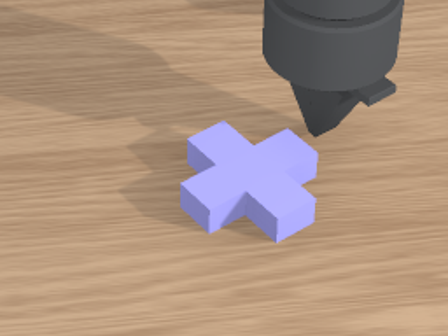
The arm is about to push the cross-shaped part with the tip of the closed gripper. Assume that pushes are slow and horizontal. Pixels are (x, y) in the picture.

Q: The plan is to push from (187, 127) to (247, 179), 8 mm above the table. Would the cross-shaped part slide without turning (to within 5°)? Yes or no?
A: Yes
